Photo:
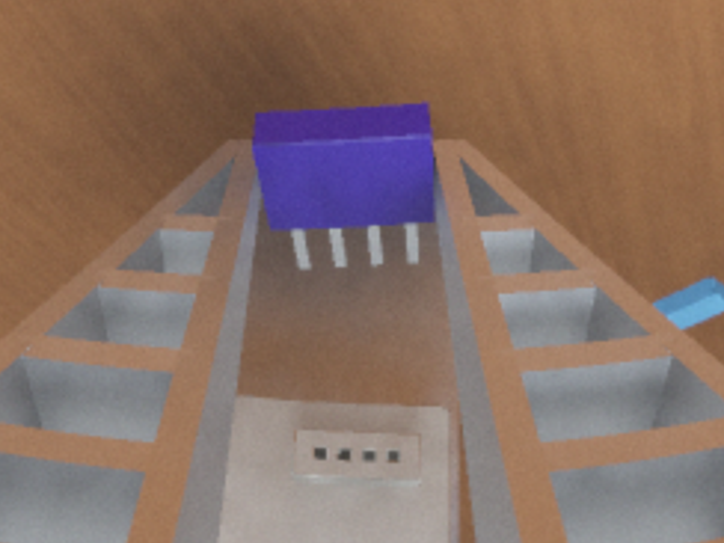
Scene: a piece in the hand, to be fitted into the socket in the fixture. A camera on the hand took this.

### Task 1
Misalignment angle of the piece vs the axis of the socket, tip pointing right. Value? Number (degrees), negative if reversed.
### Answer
4
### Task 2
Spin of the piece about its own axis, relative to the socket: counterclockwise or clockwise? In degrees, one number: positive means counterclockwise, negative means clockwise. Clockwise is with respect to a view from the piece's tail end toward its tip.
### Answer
3
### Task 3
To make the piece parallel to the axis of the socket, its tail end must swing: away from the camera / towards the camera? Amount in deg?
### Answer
towards, 6°
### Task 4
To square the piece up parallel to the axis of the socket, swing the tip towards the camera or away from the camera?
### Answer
away
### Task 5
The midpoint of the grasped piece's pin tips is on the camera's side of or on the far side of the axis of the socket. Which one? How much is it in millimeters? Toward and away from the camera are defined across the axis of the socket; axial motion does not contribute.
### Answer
far side, 3 mm
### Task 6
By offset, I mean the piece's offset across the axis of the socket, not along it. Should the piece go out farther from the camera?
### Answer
No
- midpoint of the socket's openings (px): (356, 454)
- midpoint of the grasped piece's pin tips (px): (358, 261)
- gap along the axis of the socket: 79 mm
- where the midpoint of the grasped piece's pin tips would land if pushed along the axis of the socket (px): (359, 443)
